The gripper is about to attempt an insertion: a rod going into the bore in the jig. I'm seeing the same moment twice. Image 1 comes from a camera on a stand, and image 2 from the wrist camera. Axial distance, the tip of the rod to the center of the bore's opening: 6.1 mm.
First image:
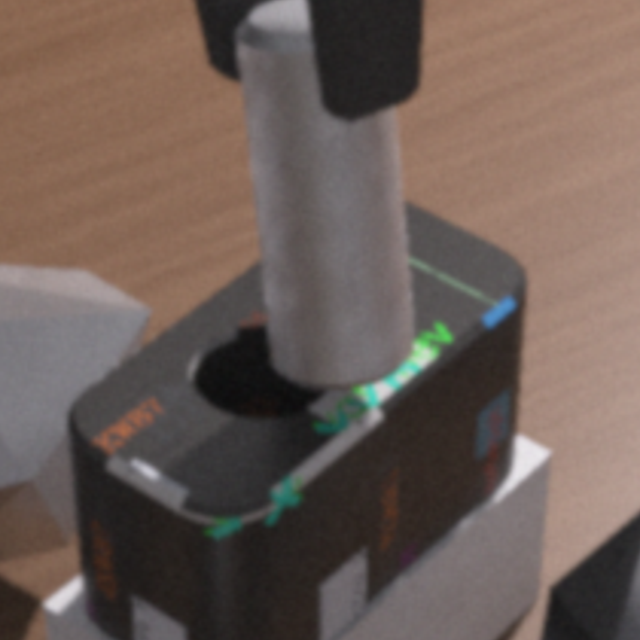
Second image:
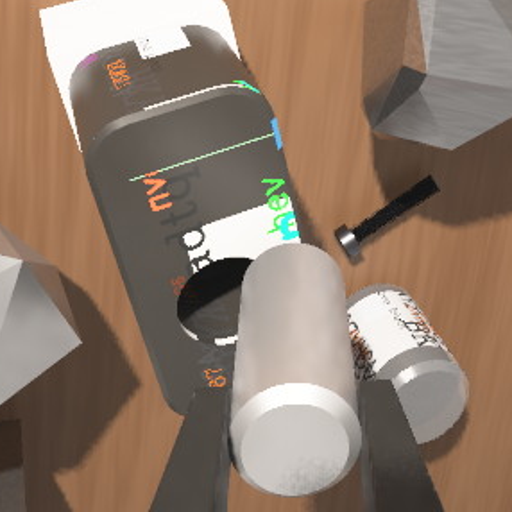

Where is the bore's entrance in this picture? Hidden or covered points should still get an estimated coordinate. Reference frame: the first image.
[262, 371]
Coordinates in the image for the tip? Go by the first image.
[344, 365]
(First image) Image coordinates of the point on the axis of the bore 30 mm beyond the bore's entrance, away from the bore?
[258, 201]
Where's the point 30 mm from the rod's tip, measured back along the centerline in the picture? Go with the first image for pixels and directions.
[324, 161]
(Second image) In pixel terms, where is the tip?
[293, 284]
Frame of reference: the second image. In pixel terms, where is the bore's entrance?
[228, 301]
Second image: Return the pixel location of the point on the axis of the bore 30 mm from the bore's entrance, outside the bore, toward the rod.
[266, 397]
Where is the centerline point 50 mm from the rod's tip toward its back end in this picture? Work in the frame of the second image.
[295, 448]
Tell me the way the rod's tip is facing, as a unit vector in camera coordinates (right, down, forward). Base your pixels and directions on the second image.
[-0.10, -0.28, 0.95]
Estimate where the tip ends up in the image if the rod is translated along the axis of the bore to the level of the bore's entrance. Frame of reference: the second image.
[284, 267]
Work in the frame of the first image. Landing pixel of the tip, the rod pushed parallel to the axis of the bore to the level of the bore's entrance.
[344, 398]
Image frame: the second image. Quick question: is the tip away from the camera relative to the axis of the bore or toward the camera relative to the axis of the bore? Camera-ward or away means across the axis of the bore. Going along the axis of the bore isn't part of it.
toward
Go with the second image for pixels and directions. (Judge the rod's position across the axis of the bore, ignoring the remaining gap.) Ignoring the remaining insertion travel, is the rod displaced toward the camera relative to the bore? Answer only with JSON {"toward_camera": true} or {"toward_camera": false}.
{"toward_camera": true}
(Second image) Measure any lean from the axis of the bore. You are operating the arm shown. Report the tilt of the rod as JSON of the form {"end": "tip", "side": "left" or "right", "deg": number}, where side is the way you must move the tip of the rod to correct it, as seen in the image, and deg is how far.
{"end": "tip", "side": "left", "deg": 13}
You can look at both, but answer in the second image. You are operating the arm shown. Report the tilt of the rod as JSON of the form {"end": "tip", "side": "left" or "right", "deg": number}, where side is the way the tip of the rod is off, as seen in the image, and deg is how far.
{"end": "tip", "side": "right", "deg": 13}
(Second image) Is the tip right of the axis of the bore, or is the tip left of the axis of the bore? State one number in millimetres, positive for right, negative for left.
12.8
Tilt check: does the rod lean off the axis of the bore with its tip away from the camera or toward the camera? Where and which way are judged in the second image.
away
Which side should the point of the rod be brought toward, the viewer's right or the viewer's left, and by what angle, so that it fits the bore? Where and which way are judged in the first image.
The viewer's left, 5°
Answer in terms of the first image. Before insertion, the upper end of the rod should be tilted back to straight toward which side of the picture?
Right
